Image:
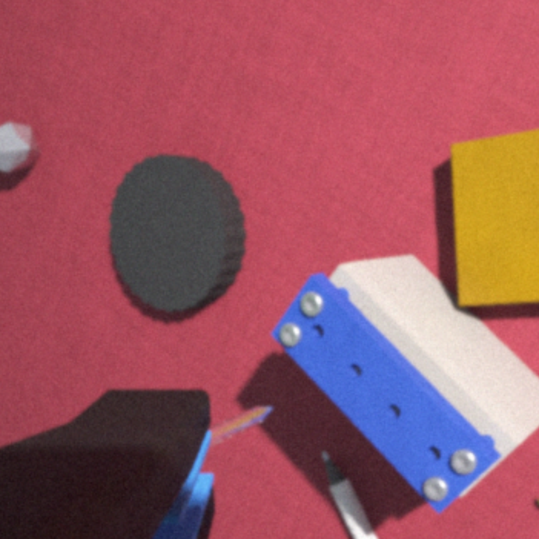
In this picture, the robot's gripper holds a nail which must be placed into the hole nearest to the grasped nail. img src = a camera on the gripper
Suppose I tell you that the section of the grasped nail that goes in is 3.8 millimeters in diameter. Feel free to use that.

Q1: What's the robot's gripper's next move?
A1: It's lined up and straight, so guide it straight in.
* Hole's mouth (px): (355, 371)
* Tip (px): (271, 408)
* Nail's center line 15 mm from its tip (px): (231, 427)
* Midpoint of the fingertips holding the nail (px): (160, 456)
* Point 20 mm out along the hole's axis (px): (315, 388)
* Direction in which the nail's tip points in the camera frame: [0.55, -0.29, 0.78]
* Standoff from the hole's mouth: 39.3 mm
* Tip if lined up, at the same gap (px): (271, 408)
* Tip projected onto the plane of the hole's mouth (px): (355, 370)
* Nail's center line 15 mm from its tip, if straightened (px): (231, 426)
